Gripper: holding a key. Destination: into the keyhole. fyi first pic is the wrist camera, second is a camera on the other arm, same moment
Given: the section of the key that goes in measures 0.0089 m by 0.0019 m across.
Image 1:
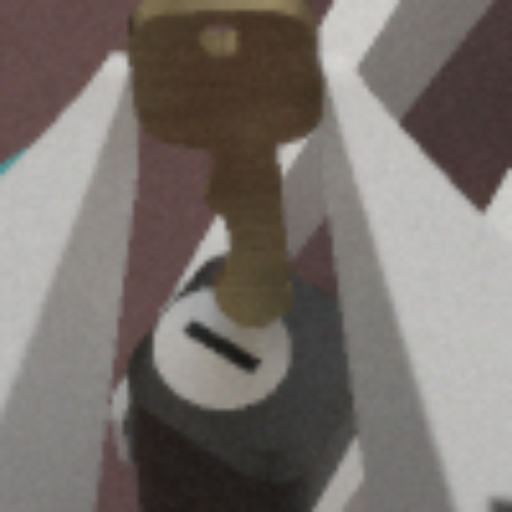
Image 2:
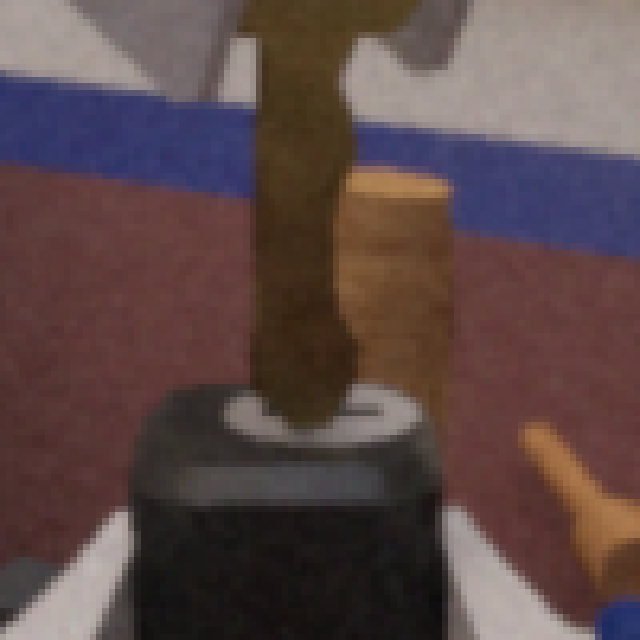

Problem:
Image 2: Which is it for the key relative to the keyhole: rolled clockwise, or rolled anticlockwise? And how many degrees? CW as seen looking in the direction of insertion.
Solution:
Anticlockwise, 33 degrees

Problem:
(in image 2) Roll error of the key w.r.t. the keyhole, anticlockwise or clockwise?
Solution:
Anticlockwise

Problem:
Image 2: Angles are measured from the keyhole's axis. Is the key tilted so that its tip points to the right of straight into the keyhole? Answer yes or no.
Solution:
no

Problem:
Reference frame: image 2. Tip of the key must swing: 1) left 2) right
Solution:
2

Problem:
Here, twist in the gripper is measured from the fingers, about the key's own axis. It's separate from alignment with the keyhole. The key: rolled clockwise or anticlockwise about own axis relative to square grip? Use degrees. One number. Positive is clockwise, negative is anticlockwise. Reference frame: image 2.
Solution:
+1

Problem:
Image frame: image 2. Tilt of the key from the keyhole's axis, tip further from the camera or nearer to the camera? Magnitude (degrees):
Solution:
Nearer, 1 degree

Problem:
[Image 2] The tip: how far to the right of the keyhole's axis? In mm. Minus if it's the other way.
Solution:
-1.1

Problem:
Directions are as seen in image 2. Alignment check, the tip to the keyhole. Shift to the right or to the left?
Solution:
Right

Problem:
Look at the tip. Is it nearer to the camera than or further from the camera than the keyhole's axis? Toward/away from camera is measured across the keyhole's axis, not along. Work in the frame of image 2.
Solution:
Nearer

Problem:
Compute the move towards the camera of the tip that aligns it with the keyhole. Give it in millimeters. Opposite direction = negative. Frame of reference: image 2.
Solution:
-4.5
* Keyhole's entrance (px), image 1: [221, 346]
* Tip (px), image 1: [252, 319]
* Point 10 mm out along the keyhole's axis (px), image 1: [218, 287]
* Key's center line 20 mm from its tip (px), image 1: [239, 197]
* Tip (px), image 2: [307, 426]
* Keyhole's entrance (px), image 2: [322, 412]
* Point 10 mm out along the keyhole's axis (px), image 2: [318, 286]
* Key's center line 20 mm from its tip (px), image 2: [312, 162]
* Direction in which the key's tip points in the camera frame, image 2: [0.00, 0.99, 0.15]
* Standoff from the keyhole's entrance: 0.4 mm
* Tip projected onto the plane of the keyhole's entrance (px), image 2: [307, 432]
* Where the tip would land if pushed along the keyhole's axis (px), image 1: [252, 322]
